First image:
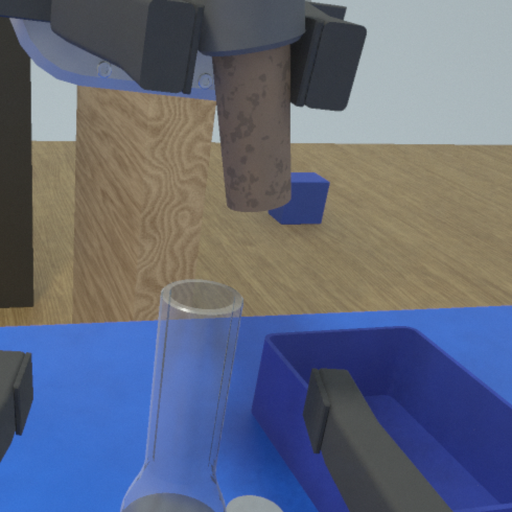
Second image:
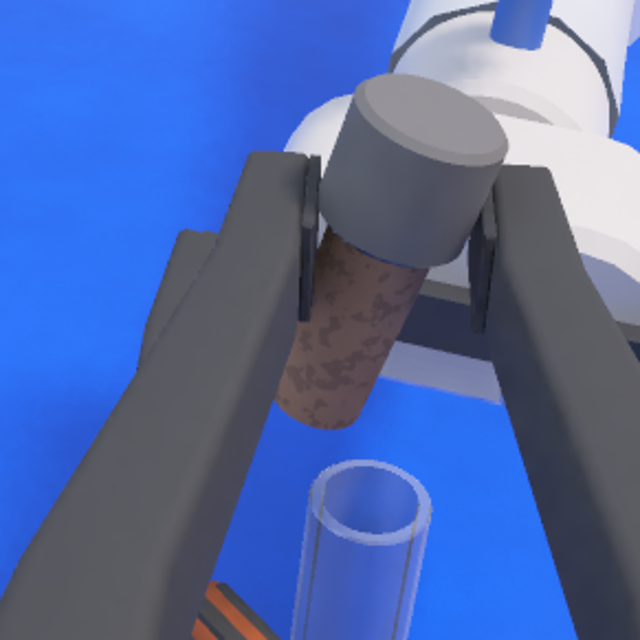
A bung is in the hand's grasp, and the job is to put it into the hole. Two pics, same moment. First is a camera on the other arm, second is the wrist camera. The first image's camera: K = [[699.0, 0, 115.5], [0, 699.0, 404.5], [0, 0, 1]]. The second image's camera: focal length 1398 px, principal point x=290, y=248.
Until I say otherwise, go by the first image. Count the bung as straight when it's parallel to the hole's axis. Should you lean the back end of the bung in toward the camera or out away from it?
away

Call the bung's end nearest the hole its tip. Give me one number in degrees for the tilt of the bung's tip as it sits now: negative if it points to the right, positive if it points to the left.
-12°

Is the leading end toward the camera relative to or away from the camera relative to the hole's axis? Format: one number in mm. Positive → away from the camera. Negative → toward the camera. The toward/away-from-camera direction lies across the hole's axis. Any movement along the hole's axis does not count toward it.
5.6
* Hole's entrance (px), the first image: x=202, y=295
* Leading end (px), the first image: x=258, y=200
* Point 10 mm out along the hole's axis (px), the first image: x=207, y=252
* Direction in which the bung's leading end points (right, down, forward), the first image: [0.16, 0.82, 0.55]
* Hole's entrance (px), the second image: x=370, y=499
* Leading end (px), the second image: x=315, y=396
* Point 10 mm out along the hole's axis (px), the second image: x=378, y=448
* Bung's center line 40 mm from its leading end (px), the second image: x=415, y=159
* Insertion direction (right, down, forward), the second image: [-0.09, 0.84, 0.54]
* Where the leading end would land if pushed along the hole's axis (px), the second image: x=301, y=505
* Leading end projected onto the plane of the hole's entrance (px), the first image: x=243, y=290
